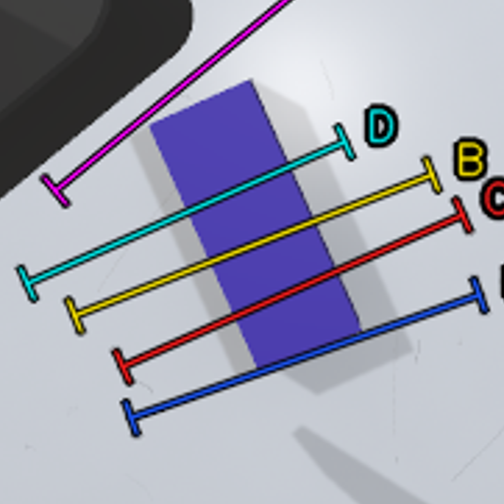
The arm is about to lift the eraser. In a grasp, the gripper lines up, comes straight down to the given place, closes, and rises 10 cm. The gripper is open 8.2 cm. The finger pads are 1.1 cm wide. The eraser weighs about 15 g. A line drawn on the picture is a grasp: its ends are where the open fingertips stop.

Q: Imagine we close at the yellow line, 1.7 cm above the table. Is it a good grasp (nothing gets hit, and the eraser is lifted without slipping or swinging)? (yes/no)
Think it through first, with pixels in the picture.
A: Open fingertips: (74, 315) and (432, 174)
Way in: clear.
Between the pads: nothing. They close 0.4 cm short of it.
Answer: no
